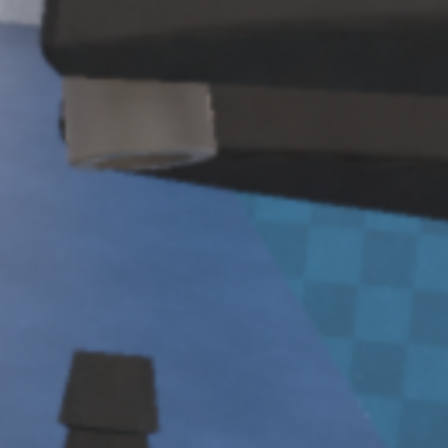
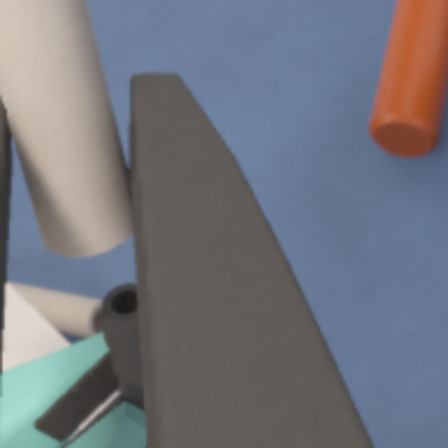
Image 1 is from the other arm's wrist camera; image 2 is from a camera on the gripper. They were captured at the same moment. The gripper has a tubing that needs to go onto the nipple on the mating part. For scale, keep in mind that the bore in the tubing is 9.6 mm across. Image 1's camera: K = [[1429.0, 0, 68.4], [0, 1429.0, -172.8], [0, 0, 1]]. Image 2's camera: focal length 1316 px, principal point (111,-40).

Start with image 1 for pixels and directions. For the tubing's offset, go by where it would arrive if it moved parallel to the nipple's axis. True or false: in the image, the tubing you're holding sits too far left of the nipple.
False
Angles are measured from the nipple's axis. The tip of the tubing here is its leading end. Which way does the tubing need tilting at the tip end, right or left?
Left
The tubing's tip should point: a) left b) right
a
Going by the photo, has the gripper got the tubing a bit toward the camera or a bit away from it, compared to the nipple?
A bit toward the camera, 2 mm.
